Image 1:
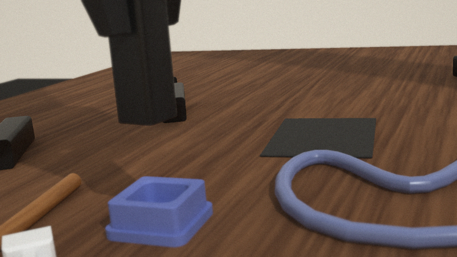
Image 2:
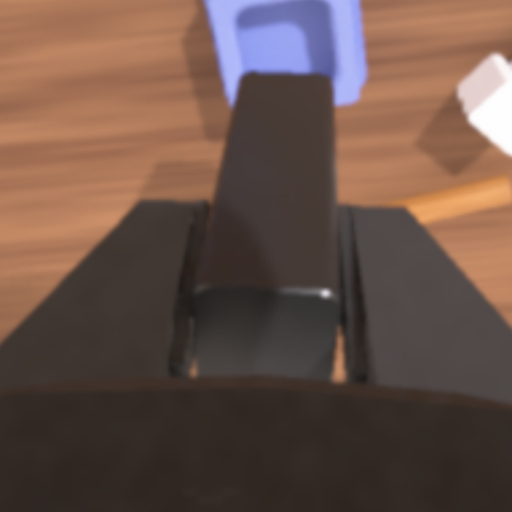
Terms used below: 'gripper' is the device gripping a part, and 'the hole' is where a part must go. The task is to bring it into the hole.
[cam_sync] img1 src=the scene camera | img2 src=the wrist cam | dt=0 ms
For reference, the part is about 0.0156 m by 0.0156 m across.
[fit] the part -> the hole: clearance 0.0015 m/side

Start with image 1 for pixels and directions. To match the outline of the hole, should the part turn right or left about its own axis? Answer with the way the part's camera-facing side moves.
Right
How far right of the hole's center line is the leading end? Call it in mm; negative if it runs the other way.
-0.3
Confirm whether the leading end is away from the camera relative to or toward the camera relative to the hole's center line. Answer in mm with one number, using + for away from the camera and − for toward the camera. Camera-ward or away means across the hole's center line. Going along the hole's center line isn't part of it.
0.2
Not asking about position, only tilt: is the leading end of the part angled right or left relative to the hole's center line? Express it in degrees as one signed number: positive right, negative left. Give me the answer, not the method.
-1
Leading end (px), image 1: (148, 119)
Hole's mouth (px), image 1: (157, 190)
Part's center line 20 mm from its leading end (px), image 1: (141, 61)
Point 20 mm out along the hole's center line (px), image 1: (151, 136)
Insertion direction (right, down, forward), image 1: [0.08, 0.96, 0.26]
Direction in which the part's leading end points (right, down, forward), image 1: [0.07, 0.97, 0.23]
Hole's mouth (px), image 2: (286, 51)
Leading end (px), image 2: (284, 115)
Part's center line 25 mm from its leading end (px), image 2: (277, 201)
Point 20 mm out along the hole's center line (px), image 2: (285, 96)
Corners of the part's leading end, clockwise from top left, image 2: (237, 69), (335, 73), (328, 157), (238, 153)
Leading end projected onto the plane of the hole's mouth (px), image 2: (286, 52)
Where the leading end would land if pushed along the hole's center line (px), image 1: (156, 190)
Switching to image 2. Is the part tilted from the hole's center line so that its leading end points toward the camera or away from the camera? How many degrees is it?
1 degree toward
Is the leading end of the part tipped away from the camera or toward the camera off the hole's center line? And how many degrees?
1 degree toward
